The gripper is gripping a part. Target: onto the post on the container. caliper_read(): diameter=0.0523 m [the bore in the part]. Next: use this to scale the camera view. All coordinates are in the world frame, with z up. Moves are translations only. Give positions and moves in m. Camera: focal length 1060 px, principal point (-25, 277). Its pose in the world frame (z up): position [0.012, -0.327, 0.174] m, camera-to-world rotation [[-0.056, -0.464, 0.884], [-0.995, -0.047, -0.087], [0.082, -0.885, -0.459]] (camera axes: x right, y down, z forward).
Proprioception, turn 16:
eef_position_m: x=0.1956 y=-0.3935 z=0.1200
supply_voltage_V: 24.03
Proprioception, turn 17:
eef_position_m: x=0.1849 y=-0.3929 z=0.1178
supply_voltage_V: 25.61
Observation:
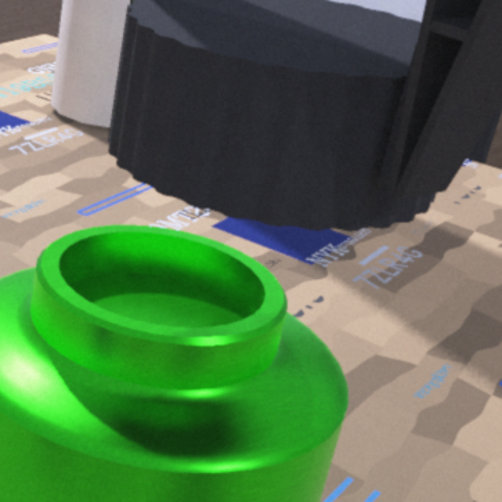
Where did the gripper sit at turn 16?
x=0.1956 y=-0.3935 z=0.1200

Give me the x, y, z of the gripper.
x=0.1849 y=-0.3929 z=0.1178

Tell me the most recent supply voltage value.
25.61 V

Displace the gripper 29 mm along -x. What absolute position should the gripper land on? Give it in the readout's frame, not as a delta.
x=0.1559 y=-0.3929 z=0.1178

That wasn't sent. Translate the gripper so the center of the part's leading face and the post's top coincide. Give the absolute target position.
x=0.1975 y=-0.3814 z=0.0882
